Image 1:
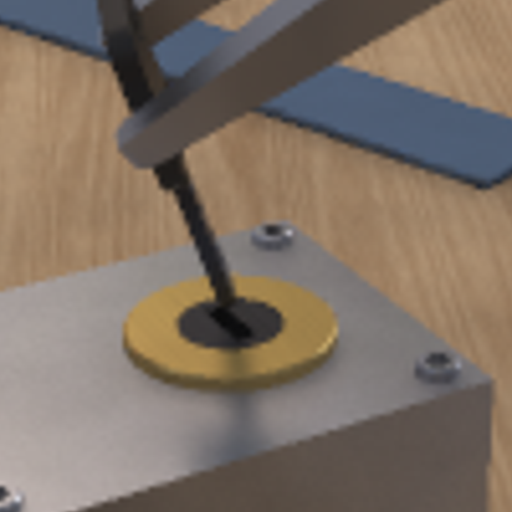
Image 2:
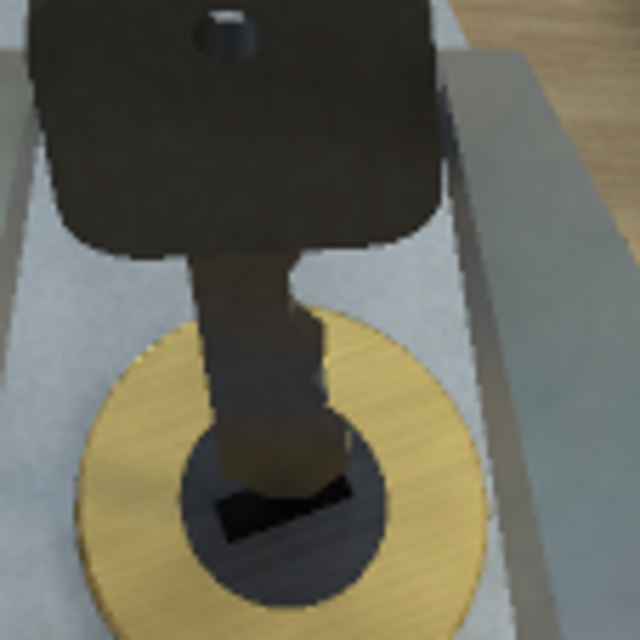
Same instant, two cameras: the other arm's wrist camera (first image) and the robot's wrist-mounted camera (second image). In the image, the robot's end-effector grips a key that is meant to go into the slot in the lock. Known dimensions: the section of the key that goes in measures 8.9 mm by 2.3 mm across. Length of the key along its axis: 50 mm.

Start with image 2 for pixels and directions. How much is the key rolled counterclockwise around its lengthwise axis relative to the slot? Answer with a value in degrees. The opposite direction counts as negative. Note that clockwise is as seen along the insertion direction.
-21
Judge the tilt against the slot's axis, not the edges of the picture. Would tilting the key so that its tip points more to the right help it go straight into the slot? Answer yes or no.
no
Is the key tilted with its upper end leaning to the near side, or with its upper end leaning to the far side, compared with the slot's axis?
far side
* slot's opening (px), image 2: (283, 499)
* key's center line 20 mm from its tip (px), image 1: (185, 189)
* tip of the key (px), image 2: (289, 483)
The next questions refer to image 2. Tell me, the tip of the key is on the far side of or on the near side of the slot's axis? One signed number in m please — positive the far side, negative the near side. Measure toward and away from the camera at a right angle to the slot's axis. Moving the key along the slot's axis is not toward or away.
0.0000
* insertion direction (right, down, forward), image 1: [-0.01, 0.88, 0.47]
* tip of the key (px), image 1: (229, 300)
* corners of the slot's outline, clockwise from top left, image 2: (212, 502), (338, 455), (354, 497), (227, 544)
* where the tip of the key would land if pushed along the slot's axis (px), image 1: (230, 323)
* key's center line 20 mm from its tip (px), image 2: (265, 298)
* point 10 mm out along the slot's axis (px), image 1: (228, 258)
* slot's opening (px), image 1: (230, 323)
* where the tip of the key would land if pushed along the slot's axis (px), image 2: (284, 499)
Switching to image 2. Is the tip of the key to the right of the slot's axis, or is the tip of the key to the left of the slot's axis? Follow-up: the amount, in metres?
0.0001 m right
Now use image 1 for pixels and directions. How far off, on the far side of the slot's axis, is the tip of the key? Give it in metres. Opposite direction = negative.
0.0001
